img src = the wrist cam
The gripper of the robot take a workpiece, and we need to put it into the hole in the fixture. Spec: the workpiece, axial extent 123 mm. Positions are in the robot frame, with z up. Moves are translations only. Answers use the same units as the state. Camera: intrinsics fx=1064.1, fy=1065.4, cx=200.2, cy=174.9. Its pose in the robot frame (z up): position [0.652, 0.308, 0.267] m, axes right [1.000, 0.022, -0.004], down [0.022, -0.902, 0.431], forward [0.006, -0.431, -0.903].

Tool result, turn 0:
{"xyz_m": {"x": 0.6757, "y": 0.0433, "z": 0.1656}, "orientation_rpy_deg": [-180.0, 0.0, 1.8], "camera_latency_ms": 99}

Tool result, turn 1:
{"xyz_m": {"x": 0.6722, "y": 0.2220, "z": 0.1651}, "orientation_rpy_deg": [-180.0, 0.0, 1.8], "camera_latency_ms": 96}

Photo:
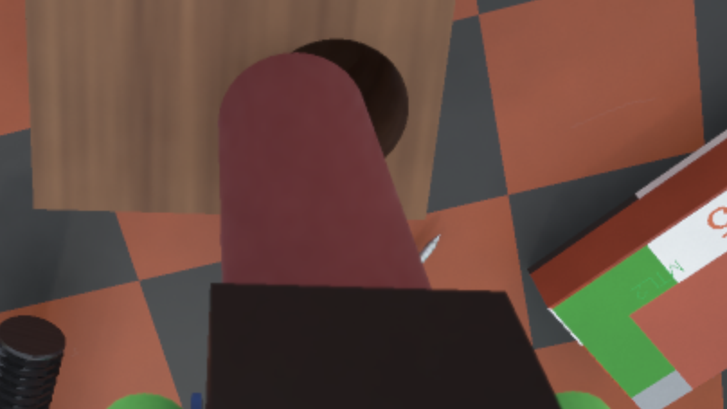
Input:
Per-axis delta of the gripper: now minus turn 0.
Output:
{"x": -0.0035, "y": 0.1787, "z": -0.0005}

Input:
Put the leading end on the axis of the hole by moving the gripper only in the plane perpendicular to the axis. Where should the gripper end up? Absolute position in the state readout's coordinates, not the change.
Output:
{"x": 0.6807, "y": 0.2239, "z": 0.1651}
